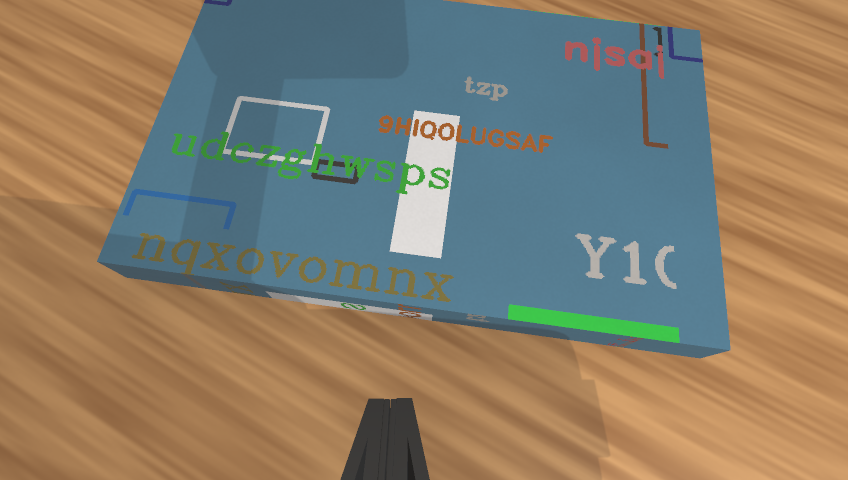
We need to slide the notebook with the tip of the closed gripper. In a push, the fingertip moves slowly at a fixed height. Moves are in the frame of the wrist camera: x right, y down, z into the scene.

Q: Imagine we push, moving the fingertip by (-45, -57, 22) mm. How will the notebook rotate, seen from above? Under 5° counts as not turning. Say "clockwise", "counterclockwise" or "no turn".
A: clockwise

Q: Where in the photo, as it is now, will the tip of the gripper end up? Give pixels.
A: (229, 184)

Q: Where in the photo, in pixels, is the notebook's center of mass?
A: (432, 145)

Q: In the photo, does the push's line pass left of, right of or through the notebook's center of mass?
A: Left of it

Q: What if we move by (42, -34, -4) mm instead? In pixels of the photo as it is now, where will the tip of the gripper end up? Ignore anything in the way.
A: (582, 279)
